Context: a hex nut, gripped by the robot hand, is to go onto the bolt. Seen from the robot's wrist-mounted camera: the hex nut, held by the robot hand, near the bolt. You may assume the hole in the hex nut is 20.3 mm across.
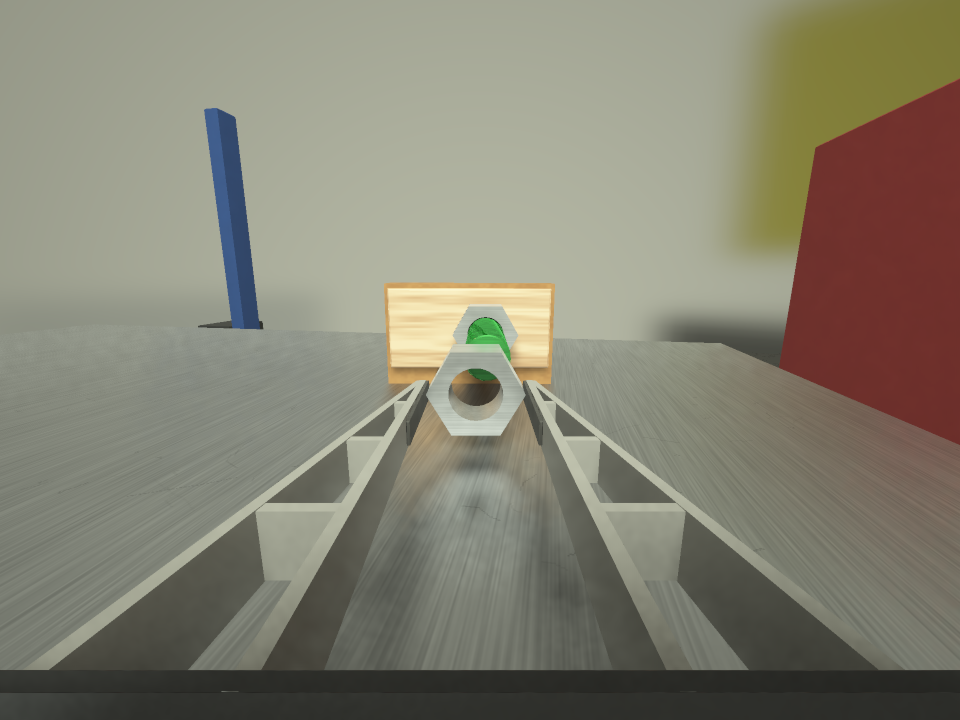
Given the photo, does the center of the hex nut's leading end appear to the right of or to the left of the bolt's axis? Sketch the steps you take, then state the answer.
Leading end at (476, 382), bolt at (487, 358)
Gap along the axis ≈ 1.7 mm
Pushed straight on, it lands at (476, 381)
Its miss has a component of 11.2 px to the left
Scale that way ≈ 2.43 px/mm
Offset = 11.2 / 2.43 = 4.6 mm
So: Left

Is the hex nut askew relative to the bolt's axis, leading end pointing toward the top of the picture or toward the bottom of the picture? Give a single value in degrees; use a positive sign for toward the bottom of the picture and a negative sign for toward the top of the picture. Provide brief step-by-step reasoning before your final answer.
Leading end at (476, 382)
10 mm back along its center line: (475, 389)
If it were straight, that would be at (475, 389)
The difference has a component of 0.0 px toward the bottom of the picture
At about 2.49 px/mm, that's 0.0 / 2.49 = 0.0 mm
Its rear end leans asin(0.0 / 10) = 0° that way
So: 0

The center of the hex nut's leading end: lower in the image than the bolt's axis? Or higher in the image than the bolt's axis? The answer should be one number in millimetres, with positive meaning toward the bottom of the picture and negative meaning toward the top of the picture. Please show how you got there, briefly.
Leading end at (476, 382), bolt at (487, 358)
Gap along the axis ≈ 1.7 mm
Pushed straight on, it lands at (476, 381)
Its miss has a component of 23.0 px toward the bottom of the picture
Scale that way ≈ 2.36 px/mm
Offset = 23.0 / 2.36 = 9.7 mm
So: 9.7

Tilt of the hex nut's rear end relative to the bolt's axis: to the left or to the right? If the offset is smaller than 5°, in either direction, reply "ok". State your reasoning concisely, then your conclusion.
Leading end at (476, 382)
10 mm back along its center line: (475, 389)
If it were straight, that would be at (475, 389)
The difference has a component of 0.0 px to the left
At about 2.59 px/mm, that's 0.0 / 2.59 = 0.0 mm
Its rear end leans asin(0.0 / 10) = 0° that way
So: ok
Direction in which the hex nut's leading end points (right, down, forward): [0.00, -0.22, 0.98]
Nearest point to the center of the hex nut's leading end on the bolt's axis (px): (487, 359)
